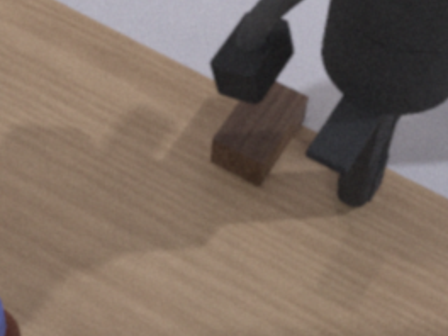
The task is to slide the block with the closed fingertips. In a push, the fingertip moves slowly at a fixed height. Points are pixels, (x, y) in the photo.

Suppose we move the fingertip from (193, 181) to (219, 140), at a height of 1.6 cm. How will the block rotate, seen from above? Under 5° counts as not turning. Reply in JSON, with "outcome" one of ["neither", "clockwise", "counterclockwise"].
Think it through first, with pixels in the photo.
In the photo, it goes mostly up.
The center of mass is at (259, 129). Projected to the push's height, it's at (260, 124).
The push's line passes left of the center of mass.
Pushing up, left of the center of mass, turns it clockwise.
Answer: {"outcome": "clockwise"}
